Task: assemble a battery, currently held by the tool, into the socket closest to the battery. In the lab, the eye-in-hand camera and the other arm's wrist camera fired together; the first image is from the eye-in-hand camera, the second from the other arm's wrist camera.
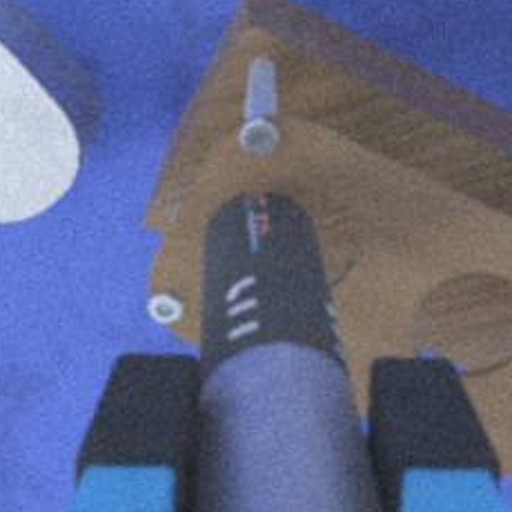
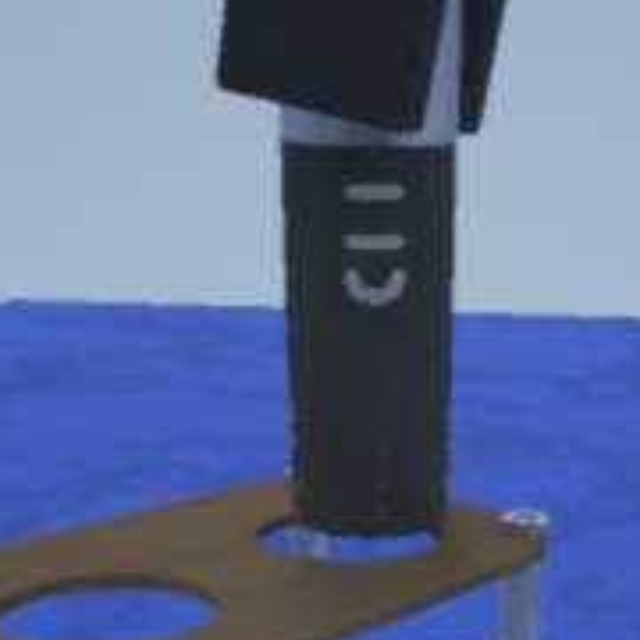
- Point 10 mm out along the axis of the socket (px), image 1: [294, 278]
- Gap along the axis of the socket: 1 mm
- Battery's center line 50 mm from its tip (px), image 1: [283, 473]
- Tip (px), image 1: [260, 240]
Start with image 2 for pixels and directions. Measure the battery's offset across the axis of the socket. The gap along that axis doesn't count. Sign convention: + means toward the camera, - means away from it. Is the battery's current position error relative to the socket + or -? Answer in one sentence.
The error is -.
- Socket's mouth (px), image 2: [348, 532]
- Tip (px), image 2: [370, 514]
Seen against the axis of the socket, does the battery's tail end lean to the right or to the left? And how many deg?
0°
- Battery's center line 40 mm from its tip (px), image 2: [368, 143]
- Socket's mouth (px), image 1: [293, 245]
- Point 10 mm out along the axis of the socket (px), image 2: [347, 444]
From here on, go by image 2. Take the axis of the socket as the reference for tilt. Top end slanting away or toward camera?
toward
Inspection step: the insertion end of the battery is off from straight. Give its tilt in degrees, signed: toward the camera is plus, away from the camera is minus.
-4°
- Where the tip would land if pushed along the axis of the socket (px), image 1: [260, 238]
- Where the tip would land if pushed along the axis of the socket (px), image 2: [370, 520]
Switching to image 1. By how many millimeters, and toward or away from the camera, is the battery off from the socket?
1 mm toward the camera.
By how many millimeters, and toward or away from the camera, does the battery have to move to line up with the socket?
1 mm away from the camera.
